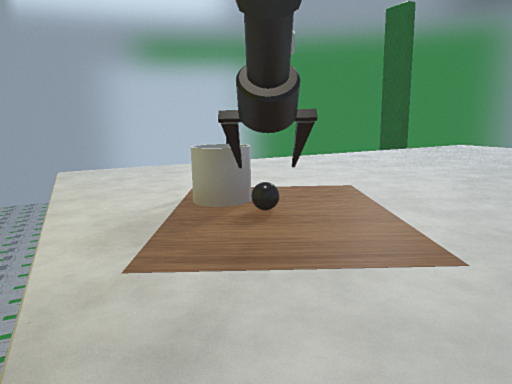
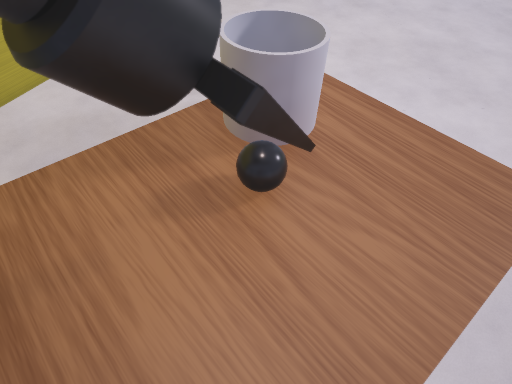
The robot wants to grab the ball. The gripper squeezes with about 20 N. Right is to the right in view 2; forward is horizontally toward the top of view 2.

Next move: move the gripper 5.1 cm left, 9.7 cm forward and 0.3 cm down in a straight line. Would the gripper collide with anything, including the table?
Yes.
